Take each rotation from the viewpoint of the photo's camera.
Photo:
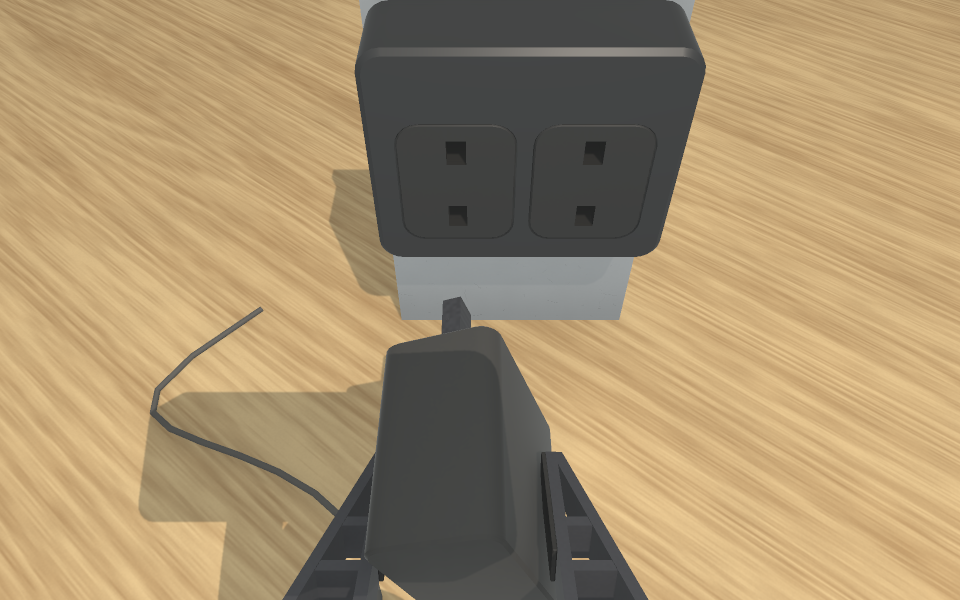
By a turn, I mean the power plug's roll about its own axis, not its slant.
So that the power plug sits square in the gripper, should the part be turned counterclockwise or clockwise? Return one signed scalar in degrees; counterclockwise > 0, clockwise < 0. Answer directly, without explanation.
-19.2
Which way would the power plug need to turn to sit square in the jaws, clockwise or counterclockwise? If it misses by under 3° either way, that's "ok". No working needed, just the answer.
Clockwise
